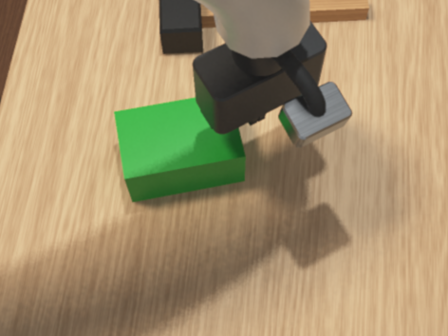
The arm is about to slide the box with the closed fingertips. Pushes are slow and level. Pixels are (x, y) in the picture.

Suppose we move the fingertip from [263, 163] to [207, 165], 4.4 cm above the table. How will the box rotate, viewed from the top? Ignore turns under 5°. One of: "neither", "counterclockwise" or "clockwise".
clockwise
